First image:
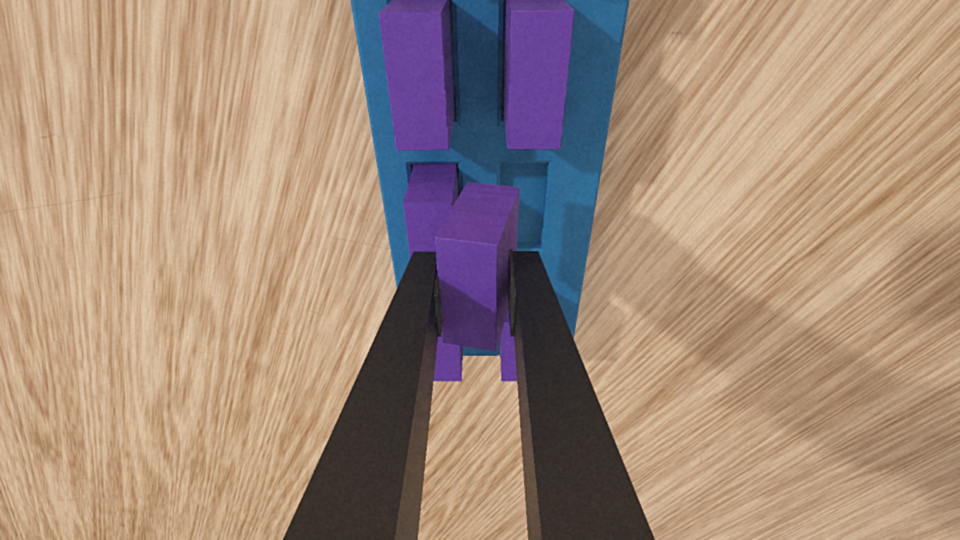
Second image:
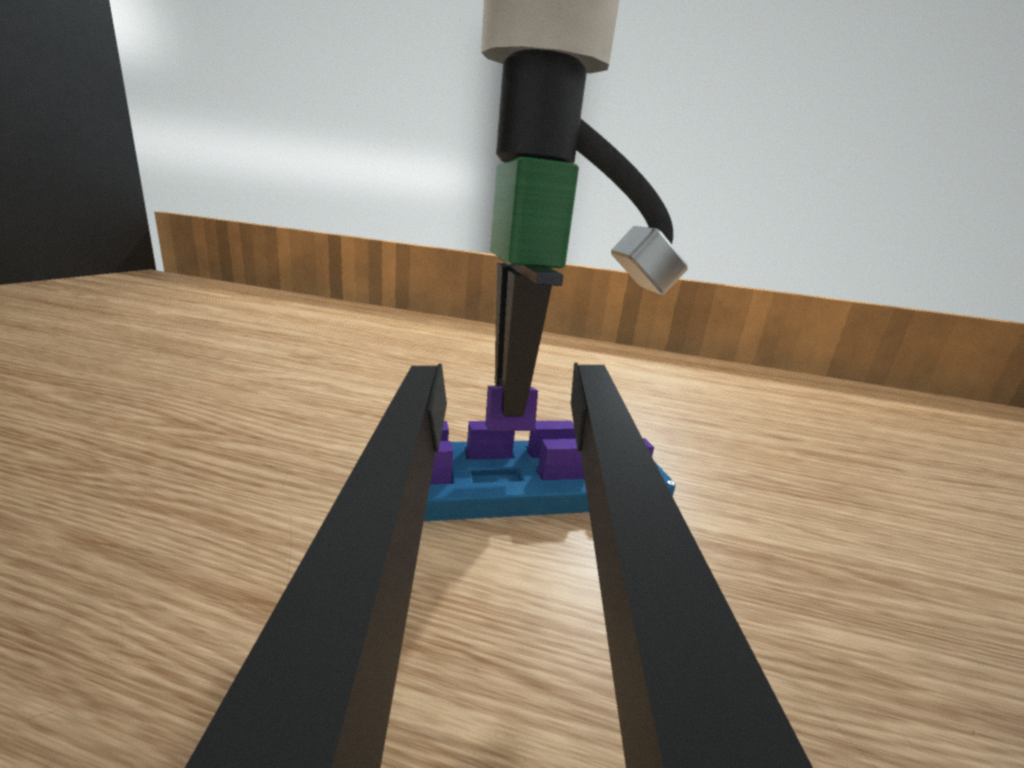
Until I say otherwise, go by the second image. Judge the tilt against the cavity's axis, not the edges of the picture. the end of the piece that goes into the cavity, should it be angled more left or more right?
left
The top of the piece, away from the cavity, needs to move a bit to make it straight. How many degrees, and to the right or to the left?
1.9° to the right
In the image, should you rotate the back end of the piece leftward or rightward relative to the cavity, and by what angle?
Rightward, 1.9°
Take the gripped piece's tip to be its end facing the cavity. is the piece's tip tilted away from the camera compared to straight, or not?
no
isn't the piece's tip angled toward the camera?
yes
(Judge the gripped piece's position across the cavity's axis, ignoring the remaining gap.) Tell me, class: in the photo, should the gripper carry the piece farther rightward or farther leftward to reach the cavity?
It should carry it farther leftward.
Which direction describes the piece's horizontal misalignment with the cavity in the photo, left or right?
Right
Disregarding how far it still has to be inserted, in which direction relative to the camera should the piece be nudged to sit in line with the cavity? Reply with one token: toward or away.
toward
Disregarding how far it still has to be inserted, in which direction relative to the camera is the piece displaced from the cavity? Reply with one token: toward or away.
away
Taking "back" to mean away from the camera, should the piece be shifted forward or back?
forward
